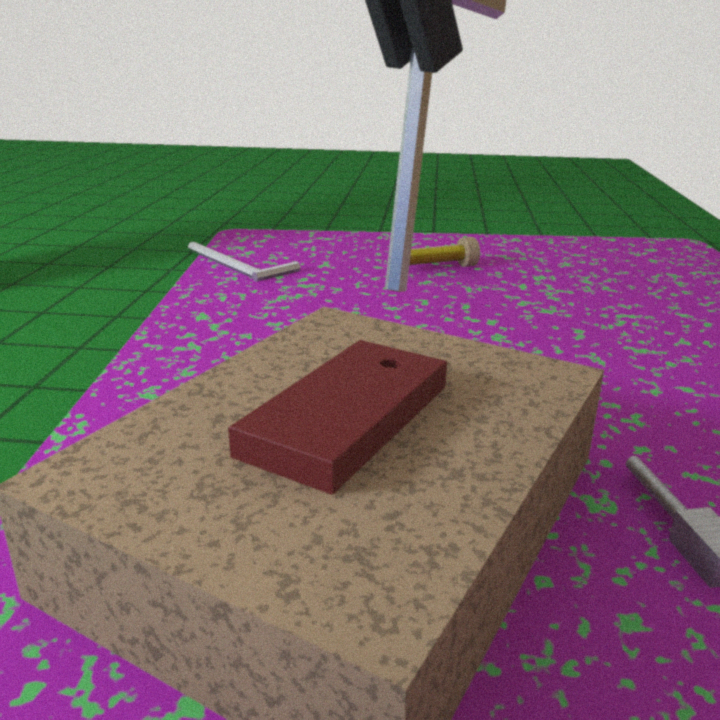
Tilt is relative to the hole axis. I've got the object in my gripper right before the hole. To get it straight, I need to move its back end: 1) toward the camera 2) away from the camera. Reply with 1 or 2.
1
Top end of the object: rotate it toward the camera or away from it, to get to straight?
Toward
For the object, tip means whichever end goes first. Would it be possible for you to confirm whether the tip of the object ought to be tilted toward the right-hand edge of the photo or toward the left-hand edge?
It ought to be tilted toward the right-hand edge.
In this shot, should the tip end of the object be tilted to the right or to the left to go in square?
It should be tilted to the right.
